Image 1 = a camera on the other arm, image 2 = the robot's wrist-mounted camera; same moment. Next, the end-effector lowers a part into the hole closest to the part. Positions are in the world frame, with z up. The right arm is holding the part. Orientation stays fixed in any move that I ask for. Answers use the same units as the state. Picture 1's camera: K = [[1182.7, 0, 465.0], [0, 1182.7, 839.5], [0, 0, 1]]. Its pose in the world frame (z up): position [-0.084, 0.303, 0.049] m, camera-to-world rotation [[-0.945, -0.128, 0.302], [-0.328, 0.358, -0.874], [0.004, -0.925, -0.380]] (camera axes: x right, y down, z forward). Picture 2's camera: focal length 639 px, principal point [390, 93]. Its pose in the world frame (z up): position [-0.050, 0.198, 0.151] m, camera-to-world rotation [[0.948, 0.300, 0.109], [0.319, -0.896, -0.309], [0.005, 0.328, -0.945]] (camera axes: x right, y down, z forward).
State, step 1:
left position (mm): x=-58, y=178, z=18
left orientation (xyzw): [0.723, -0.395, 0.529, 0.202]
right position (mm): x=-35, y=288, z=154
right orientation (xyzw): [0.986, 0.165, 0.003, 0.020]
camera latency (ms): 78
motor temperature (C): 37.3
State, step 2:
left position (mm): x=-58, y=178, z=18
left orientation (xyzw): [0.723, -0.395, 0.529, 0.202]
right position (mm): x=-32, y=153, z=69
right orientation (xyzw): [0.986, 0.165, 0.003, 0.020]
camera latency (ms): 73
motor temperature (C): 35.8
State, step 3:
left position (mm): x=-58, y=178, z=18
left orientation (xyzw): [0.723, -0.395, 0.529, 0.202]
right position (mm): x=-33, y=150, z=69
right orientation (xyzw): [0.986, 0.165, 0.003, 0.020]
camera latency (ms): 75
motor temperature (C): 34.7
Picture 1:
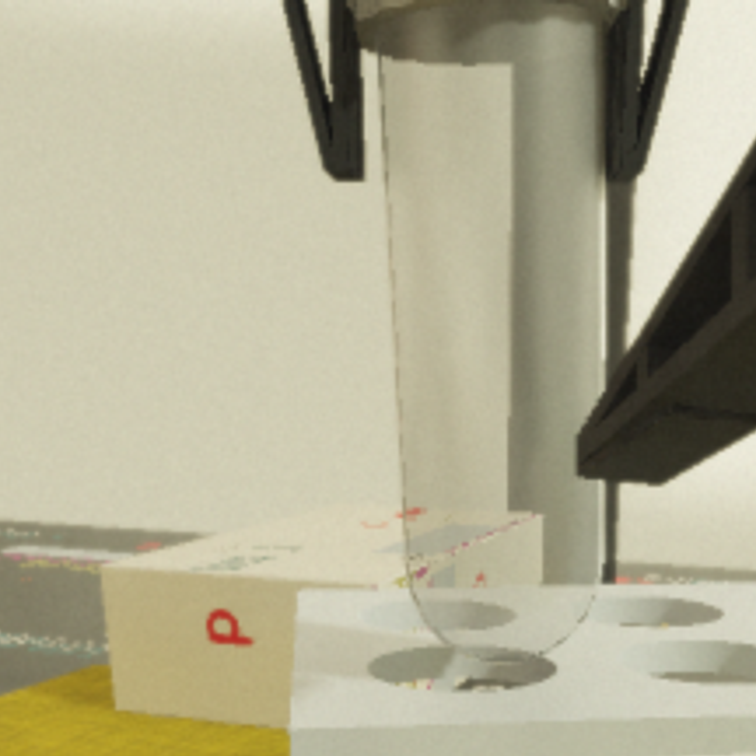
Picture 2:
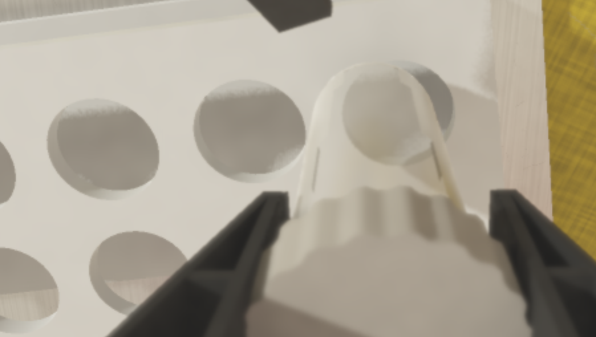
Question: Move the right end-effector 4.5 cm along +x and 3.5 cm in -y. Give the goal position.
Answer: x=12, y=115, z=69

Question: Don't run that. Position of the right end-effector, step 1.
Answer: x=-35, y=288, z=154
